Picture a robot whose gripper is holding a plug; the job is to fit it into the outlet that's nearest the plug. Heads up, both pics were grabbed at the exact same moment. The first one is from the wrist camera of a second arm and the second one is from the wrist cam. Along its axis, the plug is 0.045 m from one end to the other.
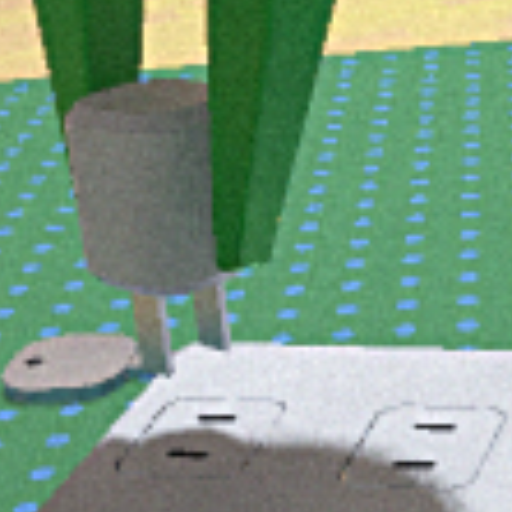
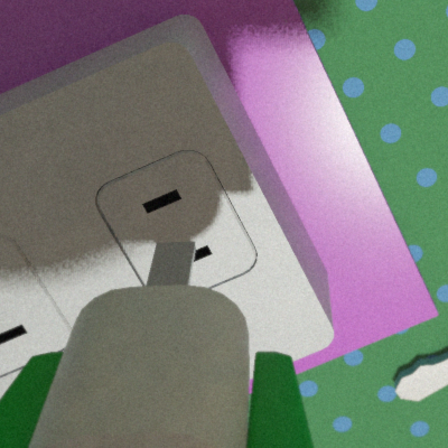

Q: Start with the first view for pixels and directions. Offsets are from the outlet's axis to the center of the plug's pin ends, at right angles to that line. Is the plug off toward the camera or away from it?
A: away

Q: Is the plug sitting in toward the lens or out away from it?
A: out

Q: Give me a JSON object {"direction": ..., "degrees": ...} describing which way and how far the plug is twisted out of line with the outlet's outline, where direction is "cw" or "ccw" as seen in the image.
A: {"direction": "cw", "degrees": 24}

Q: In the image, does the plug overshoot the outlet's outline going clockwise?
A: Yes.

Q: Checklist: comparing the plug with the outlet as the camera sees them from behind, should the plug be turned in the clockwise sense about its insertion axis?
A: No

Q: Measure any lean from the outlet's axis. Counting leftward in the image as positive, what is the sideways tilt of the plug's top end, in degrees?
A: -2°

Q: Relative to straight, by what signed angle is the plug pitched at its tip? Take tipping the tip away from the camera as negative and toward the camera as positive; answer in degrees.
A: +3°

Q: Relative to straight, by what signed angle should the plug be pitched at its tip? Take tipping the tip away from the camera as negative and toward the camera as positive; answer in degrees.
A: -3°
